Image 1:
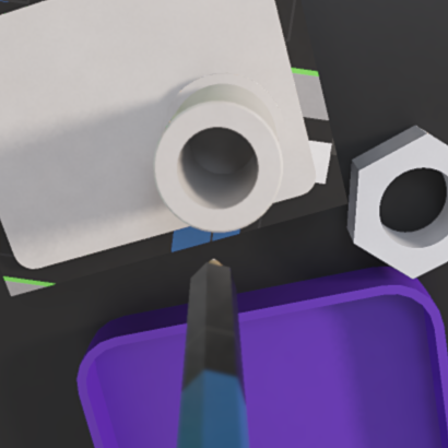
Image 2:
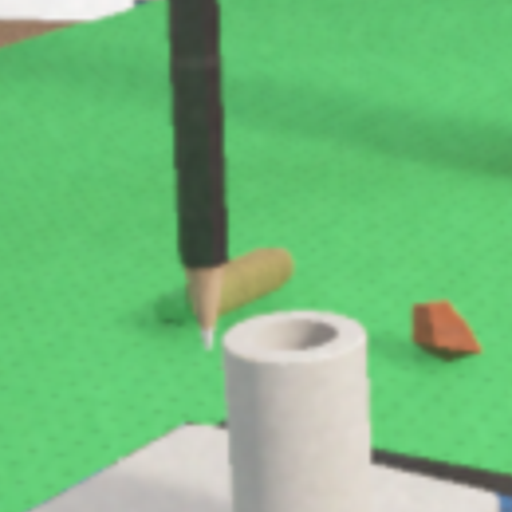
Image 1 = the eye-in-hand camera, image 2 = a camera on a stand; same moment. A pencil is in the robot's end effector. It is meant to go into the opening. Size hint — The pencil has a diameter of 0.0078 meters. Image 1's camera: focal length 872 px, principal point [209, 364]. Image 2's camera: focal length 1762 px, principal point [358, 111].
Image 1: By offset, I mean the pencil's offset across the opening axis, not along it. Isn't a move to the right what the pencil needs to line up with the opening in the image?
Yes
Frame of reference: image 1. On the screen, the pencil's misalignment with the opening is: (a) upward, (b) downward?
(b) downward
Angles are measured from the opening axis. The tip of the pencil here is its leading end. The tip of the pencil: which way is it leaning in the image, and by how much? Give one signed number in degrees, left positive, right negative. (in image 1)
2°
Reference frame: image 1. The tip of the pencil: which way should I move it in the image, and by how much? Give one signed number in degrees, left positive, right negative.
-2°
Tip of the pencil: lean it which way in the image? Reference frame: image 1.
Right
